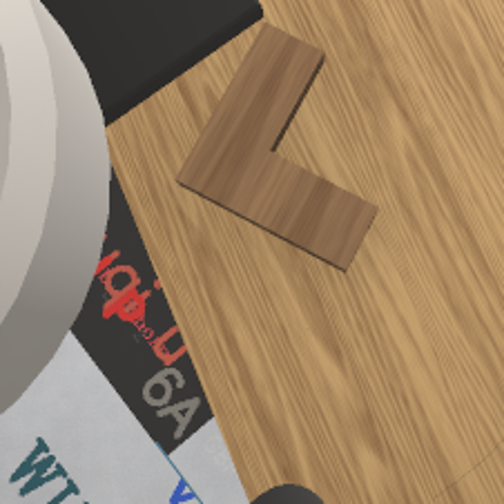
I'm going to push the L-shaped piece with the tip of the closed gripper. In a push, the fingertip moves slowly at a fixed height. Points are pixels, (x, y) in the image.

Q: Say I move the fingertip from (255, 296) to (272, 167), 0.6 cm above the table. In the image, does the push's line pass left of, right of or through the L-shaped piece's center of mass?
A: Through it

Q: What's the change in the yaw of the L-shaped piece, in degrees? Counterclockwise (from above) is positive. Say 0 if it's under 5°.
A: 0
